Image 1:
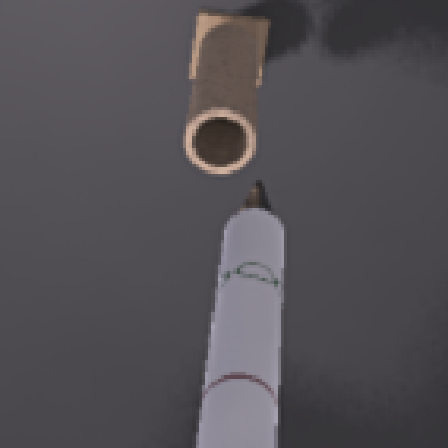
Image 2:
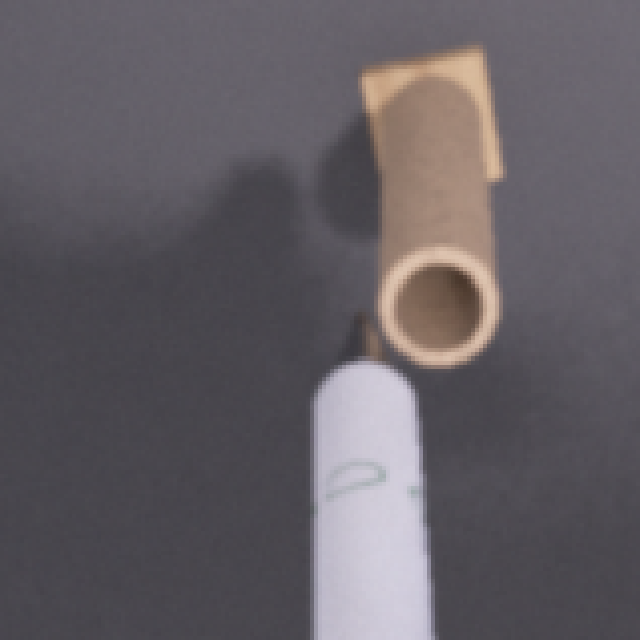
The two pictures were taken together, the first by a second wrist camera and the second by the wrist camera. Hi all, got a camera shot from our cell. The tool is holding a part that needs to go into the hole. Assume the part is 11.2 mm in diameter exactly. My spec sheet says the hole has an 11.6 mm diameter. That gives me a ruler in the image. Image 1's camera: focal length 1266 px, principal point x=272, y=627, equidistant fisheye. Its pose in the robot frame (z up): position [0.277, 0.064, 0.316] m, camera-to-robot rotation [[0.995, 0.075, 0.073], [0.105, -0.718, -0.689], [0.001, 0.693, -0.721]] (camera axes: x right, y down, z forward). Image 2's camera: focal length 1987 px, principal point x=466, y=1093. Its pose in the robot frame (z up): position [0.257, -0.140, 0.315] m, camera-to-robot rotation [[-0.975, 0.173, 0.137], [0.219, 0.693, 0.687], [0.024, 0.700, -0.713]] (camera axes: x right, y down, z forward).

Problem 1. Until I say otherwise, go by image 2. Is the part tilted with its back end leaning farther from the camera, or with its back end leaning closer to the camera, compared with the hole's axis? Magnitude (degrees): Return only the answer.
0°
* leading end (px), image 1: x=259, y=182
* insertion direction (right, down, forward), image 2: [-0.02, -0.70, 0.71]
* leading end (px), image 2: x=361, y=313
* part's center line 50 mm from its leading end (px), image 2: x=369, y=518

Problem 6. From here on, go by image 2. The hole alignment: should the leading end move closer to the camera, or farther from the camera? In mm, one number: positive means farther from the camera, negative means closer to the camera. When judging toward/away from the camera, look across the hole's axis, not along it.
2.7

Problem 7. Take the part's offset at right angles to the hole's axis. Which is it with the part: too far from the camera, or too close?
Too close to the camera, 2.7 mm.
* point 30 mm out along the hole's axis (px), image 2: x=442, y=418
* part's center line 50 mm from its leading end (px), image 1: x=249, y=296

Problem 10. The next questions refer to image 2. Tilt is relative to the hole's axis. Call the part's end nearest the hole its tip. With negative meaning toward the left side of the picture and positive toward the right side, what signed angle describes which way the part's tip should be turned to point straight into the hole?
+2°

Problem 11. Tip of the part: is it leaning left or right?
Left.
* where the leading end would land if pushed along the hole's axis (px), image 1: x=259, y=167
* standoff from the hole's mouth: 8.2 mm
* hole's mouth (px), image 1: x=220, y=142
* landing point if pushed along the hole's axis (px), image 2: x=362, y=285
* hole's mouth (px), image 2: x=439, y=308

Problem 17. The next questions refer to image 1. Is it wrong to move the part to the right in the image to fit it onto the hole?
Yes
